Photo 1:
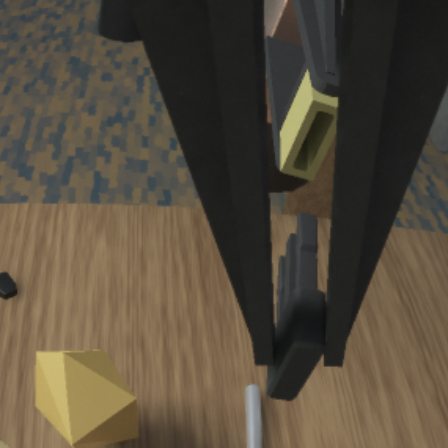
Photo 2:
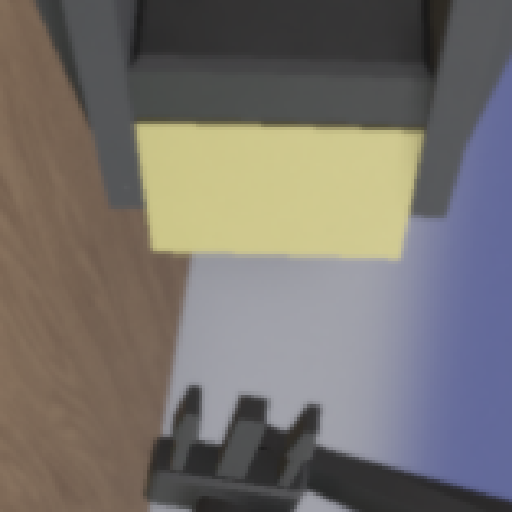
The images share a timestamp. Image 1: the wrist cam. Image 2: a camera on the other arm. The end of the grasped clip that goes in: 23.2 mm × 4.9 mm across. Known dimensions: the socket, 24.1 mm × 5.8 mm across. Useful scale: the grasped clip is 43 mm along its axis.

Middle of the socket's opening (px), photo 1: (312, 142)
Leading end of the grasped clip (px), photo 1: (297, 238)
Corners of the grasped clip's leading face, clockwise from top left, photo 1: (299, 211), (317, 215), (295, 263), (278, 260)
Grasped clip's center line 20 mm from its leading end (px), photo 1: (295, 296)
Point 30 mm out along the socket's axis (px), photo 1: (317, 194)
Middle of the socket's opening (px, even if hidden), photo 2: (277, 213)
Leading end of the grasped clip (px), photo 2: (253, 409)
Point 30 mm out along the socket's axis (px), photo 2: (274, 321)
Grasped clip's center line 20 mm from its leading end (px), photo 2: (235, 452)
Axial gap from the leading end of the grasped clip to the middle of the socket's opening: 50 mm
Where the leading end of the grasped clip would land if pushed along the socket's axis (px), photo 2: (252, 252)
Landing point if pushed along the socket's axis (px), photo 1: (293, 144)
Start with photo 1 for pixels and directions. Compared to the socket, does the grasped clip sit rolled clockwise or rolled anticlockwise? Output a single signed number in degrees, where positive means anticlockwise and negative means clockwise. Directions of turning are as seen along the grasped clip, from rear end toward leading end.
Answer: 4
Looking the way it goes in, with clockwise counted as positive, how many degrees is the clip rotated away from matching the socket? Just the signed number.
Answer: -4
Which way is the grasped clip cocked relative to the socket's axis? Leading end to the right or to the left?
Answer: Right
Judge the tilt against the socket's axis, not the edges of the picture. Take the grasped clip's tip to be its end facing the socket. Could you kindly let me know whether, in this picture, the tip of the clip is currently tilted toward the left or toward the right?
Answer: The tip is tilted toward the right.
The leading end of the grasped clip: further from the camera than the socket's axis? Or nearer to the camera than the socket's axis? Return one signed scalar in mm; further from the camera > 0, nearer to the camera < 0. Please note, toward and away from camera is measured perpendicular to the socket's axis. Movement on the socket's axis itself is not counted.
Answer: 0
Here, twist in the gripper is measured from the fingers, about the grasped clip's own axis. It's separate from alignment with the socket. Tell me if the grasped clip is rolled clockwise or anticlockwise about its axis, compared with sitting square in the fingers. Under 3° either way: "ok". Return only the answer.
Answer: Clockwise
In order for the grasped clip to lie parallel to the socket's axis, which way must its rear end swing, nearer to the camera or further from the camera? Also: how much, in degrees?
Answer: 8° nearer
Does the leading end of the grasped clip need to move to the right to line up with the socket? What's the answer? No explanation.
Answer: Yes
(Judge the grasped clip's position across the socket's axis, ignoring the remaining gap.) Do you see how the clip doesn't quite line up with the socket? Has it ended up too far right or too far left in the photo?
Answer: It's ended up too far left.
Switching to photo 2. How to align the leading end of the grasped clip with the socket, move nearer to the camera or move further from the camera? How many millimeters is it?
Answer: 6 mm further
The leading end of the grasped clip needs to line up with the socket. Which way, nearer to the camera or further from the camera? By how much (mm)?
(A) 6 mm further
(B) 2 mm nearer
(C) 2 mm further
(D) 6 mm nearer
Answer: A
